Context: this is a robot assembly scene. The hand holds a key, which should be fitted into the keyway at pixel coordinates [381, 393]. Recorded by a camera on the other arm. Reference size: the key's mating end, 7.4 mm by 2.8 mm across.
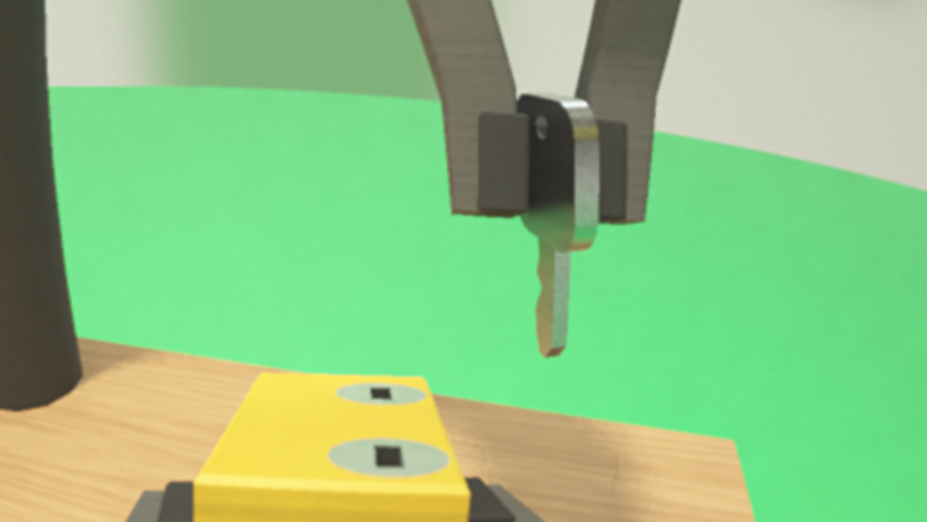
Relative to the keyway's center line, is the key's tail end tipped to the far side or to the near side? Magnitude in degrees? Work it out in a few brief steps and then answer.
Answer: If it were straight, the key would be seen about 80° from end-on
It's seen about 65° from end-on
Its tail end leans 80 - 65 = 15° to the near side, so its tip points to the far side
Answer: near side, 15°
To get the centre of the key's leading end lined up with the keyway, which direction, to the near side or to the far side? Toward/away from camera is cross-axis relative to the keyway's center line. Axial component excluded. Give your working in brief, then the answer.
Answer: Tip at [549, 354], keyway at [381, 393]
Gap along the axis ≈ 3.8 mm
Pushed straight in, it lands at [547, 376]
Its miss has a component of 27.3 px to the far side
Scale that way ≈ 1.4 px/mm
Offset = 27.3 / 1.4 = 19.5 mm
Answer: near side
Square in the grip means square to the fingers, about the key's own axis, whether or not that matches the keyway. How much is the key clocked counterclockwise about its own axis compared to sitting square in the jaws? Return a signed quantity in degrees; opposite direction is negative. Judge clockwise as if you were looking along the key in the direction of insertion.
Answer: +16
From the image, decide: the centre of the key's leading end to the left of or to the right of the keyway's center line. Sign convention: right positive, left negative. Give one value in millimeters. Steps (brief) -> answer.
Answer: Tip at [549, 354], keyway at [381, 393]
Gap along the axis ≈ 3.8 mm
Pushed straight in, it lands at [547, 376]
Its miss has a component of 164.7 px right
Scale that way ≈ 6.31 px/mm
Offset = 164.7 / 6.31 = 26.1 mm
Answer: +26.1
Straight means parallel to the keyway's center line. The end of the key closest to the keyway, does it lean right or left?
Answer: It leans right.
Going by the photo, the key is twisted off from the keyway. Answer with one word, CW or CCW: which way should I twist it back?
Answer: CW
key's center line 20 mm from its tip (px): [553, 238]
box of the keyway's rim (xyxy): [370, 387, 392, 400]
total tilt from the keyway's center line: 15°
